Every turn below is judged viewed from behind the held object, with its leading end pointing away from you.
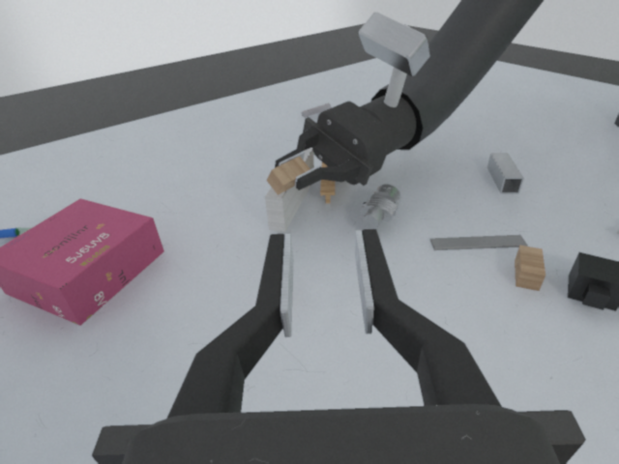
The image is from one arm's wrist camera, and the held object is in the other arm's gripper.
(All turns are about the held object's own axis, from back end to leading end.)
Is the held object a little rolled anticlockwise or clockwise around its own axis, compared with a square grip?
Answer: Anticlockwise
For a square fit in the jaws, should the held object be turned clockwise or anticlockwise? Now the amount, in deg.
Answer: 16.7° clockwise
